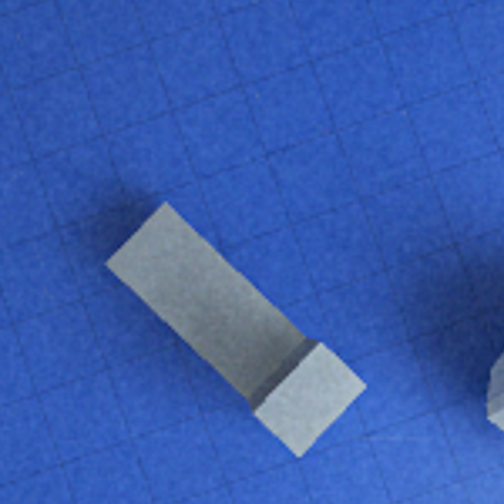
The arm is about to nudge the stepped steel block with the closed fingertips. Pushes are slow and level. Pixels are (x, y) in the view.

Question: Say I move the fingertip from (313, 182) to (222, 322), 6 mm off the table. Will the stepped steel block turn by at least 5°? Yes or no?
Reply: Yes
